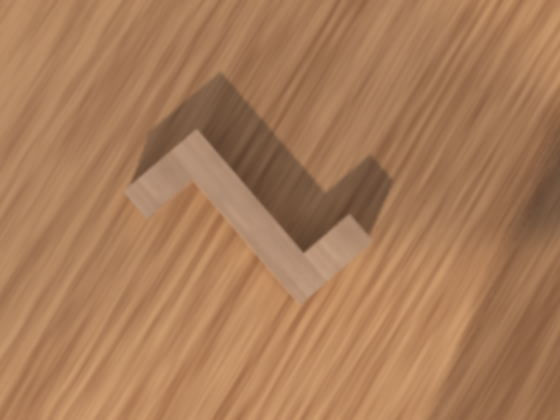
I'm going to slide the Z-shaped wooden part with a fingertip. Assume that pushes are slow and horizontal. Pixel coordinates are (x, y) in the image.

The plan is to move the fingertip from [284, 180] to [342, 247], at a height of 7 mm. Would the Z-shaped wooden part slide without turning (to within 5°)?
No.
